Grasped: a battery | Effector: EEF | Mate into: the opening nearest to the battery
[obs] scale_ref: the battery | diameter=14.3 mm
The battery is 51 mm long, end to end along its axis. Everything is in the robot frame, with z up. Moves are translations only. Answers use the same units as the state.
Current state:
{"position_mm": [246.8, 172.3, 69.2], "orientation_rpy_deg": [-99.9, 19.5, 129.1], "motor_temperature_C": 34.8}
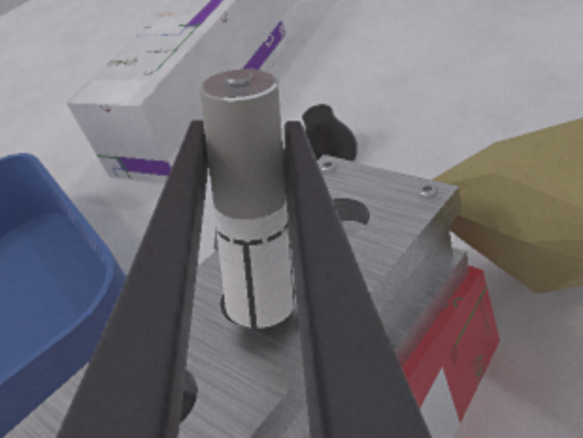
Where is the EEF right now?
[246.8, 172.3, 69.2]
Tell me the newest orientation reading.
[-99.9, 19.5, 129.1]
